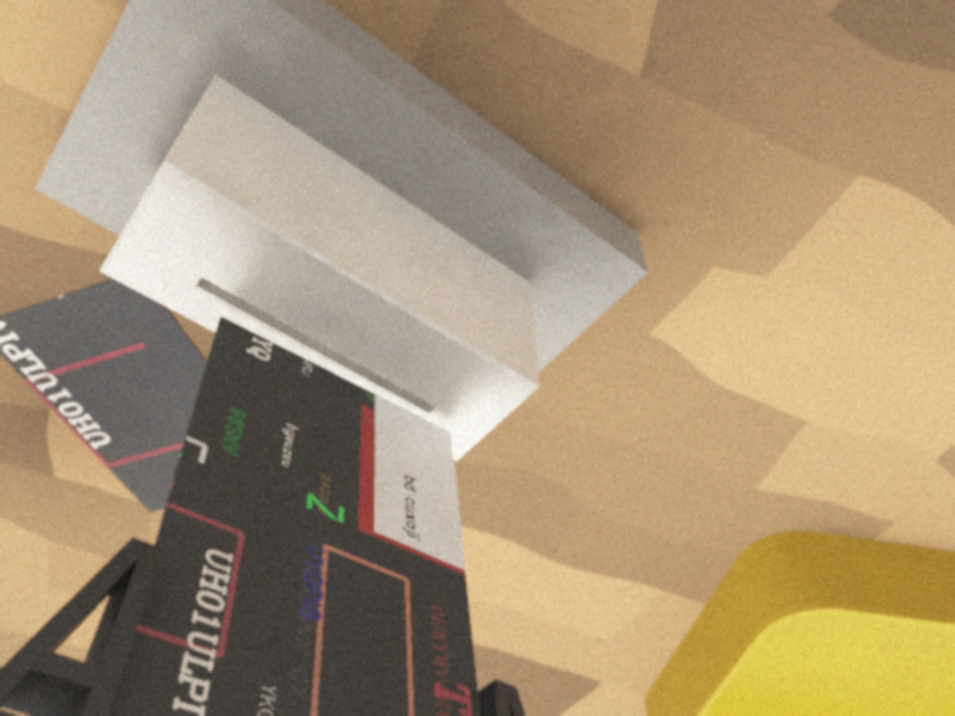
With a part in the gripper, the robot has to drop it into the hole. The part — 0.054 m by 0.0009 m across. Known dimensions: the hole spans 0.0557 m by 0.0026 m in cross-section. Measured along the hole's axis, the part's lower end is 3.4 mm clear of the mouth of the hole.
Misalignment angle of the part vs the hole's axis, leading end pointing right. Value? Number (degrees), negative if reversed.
-4

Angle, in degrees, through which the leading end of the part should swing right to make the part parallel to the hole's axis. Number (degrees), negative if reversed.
4

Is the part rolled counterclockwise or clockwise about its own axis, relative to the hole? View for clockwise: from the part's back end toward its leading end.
counterclockwise

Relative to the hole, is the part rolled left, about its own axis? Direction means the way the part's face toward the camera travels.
yes

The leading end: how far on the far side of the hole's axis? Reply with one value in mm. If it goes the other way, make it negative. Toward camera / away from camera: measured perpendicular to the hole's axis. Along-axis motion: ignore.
3.1

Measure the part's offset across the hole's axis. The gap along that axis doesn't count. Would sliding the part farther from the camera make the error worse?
Yes

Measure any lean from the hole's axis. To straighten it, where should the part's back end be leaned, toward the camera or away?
It should be leaned away from the camera.

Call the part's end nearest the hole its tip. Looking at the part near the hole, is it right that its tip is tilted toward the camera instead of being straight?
No
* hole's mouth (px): (322, 351)
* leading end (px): (341, 378)
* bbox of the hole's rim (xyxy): [194, 278, 436, 415]
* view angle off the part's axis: 36°
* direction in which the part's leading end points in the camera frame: [-0.09, -0.57, 0.81]
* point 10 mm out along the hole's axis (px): (315, 384)
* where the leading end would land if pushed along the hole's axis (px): (343, 367)
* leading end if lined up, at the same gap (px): (320, 362)
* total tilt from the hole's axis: 8°
